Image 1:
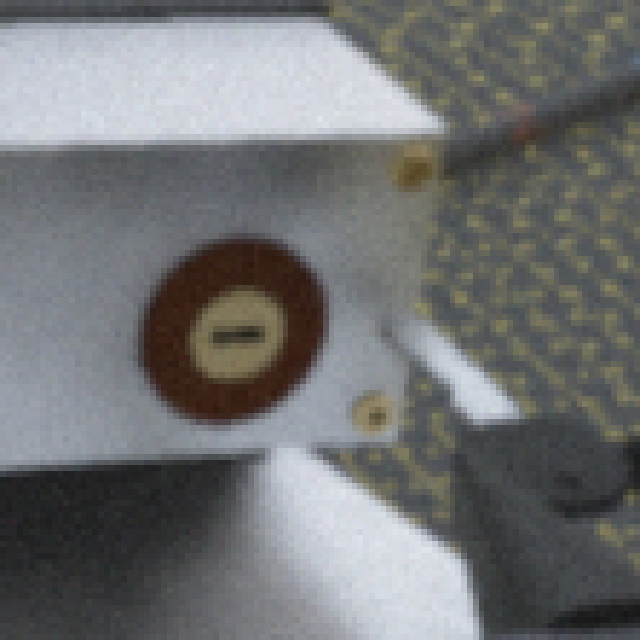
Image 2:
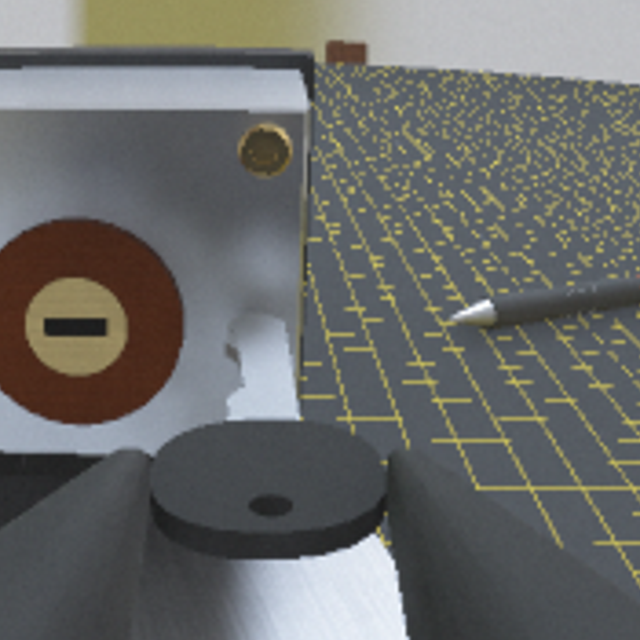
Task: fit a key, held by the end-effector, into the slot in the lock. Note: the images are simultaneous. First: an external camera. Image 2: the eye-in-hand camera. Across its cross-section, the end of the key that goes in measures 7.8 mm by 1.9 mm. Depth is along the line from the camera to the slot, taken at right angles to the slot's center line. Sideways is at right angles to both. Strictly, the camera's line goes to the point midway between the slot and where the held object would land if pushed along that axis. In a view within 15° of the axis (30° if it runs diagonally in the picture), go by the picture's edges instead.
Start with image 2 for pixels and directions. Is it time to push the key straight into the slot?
No. Swing the key's back end 3° left, pivoting on its tip. Move the key 22.5 mm left and 7.4 mm to the far side. Then push it straight in.
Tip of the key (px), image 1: x=388, y=317
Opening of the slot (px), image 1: x=237, y=335
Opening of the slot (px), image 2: x=75, y=327
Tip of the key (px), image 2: x=253, y=320
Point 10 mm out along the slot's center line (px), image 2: x=63, y=353
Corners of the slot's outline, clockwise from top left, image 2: x=44, y=317, x=107, y=318, x=107, y=337, x=44, y=336
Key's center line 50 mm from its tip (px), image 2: x=270, y=514
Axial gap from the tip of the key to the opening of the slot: 0.2 mm
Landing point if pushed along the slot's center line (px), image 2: x=253, y=319
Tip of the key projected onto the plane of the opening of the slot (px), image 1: x=387, y=317
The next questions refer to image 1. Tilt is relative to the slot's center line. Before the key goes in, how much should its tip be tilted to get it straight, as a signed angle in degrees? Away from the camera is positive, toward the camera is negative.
+3°
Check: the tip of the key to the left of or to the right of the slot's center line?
Right
